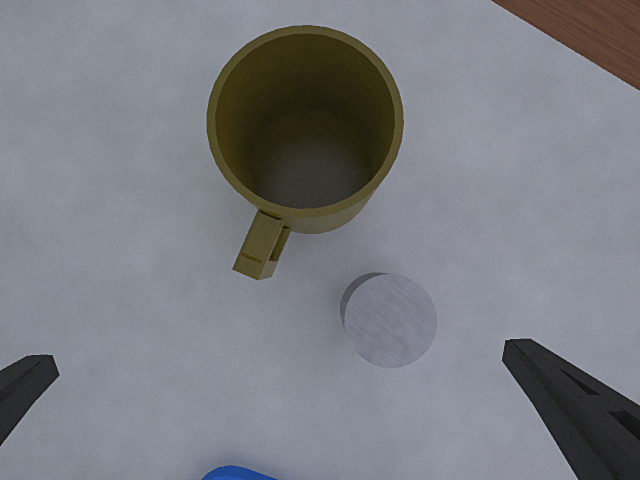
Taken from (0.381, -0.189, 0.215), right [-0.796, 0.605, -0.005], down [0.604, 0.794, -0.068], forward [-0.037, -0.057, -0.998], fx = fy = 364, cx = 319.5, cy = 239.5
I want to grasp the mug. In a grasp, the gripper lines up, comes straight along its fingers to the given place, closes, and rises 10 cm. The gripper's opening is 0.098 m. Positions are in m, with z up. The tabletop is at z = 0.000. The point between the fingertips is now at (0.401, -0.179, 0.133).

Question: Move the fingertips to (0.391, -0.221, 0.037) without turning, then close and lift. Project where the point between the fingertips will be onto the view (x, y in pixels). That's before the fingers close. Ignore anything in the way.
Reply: (267, 225)

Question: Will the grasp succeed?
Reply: Yes
